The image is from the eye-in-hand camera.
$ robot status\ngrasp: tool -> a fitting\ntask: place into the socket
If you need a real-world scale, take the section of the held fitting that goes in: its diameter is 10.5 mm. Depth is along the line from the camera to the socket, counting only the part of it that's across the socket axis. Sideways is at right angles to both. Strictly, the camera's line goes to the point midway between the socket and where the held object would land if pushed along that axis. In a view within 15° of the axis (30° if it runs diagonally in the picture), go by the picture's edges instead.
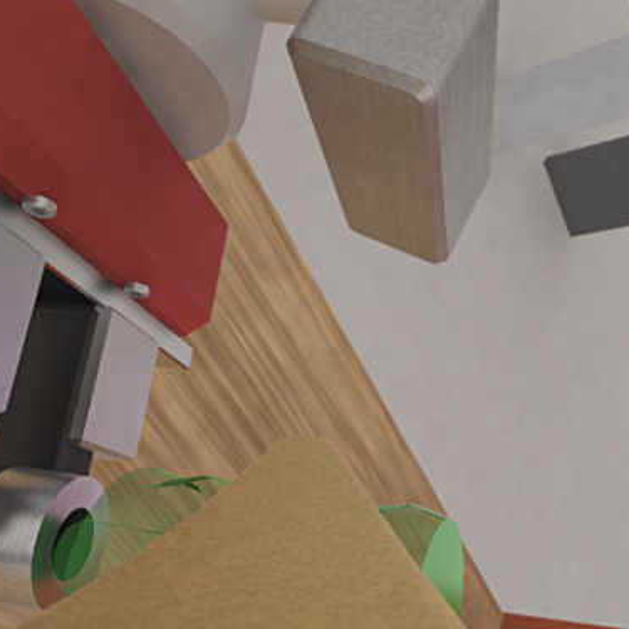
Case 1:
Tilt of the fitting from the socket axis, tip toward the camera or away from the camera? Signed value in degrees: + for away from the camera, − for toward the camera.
+10
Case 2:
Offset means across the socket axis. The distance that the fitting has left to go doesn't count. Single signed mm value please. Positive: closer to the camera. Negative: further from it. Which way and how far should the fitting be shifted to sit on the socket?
-2.1
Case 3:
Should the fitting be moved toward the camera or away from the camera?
away from the camera
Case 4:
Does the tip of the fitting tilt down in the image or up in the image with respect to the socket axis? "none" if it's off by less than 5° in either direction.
none
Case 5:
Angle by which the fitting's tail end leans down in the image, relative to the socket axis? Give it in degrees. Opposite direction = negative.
+1
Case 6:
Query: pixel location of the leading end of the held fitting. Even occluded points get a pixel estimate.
(77, 555)
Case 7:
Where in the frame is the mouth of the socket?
(73, 543)
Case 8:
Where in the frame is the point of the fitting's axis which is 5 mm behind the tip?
(104, 560)
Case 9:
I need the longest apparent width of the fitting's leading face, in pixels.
71 px
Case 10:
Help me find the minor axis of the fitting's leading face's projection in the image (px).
43 px
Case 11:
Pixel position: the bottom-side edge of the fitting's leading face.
(67, 589)
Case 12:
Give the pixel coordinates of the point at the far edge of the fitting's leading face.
(98, 558)
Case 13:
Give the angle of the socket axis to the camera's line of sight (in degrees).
60°
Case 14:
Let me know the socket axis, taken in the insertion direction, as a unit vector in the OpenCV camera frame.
[-0.97, -0.10, 0.20]
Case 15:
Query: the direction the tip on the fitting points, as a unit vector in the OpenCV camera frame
[-0.93, -0.06, 0.37]
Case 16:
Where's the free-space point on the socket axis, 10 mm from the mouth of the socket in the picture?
(133, 554)
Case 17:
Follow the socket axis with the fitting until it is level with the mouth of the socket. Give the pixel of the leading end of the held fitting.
(63, 552)
